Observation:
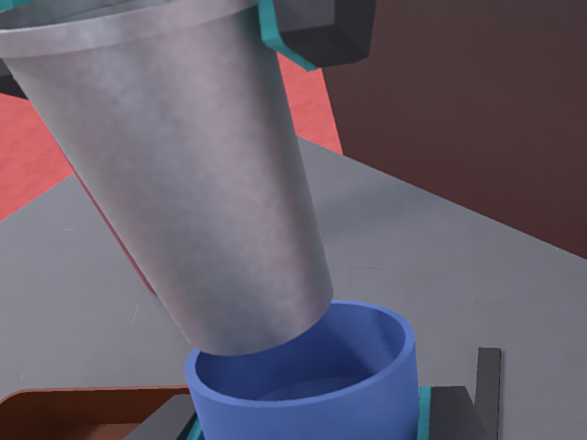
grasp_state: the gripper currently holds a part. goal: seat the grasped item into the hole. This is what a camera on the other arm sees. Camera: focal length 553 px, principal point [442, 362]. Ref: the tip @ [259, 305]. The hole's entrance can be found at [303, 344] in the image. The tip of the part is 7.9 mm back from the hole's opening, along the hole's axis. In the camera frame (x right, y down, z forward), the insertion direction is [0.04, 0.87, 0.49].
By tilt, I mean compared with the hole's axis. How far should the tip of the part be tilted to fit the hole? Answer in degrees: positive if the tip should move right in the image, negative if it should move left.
-8°
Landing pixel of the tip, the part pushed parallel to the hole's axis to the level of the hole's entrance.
[269, 348]
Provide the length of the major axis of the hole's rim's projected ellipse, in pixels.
213 px
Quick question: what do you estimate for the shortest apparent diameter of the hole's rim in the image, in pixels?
92 px
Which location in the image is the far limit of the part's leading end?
[251, 268]
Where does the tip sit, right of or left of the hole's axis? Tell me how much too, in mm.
left, 5.6 mm
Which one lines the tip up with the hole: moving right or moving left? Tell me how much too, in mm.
right, 5.6 mm
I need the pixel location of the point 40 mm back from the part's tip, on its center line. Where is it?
[134, 13]
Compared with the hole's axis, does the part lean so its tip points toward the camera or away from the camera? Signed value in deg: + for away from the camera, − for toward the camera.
11
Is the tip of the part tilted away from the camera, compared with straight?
Yes
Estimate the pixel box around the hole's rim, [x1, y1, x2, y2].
[194, 303, 405, 401]
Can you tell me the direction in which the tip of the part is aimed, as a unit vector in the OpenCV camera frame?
[0.12, 0.73, 0.67]
